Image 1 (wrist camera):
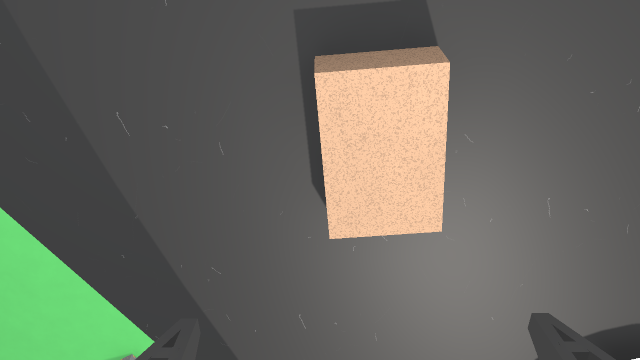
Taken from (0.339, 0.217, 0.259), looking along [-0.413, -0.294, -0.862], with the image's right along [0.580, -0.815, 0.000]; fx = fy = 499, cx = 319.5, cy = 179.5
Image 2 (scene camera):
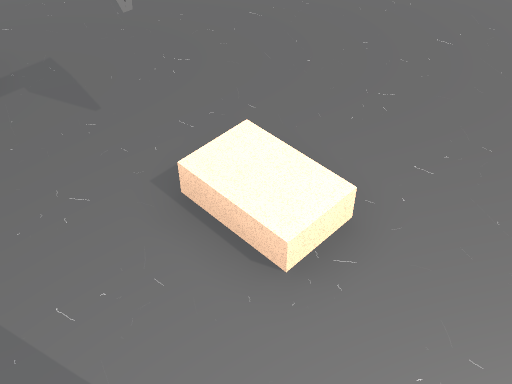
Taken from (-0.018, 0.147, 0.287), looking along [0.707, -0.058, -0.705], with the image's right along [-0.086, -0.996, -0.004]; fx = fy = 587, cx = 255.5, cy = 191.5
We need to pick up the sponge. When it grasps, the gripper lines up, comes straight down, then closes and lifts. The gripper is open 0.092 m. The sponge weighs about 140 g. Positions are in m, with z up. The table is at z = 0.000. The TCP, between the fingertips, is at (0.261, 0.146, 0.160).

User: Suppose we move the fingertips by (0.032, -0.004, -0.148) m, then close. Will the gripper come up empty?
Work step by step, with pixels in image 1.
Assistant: Open fingertips: (295, 73) and (476, 69)
Their height above the table: 0.011 m
Way in: clear.
The fingers overlap it by 0.016 m from their tips.
Width at the pads: 0.064 m
Once gripped, the pads press on it head-on.
Weight: about 140 g
Center of mass: (381, 147), 0.042 m horizontally from the middle of where it's gripped
The pads can hold that.
Answer: No.
